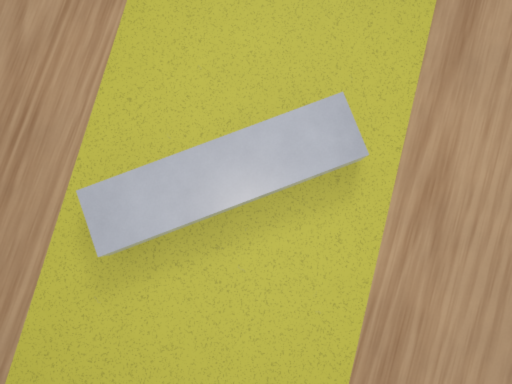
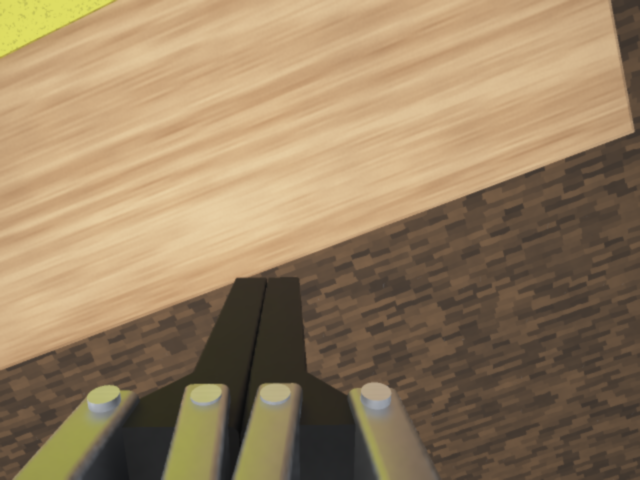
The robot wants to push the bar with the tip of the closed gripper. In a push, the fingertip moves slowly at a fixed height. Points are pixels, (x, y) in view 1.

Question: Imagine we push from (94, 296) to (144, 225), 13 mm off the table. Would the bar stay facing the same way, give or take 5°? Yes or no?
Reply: No
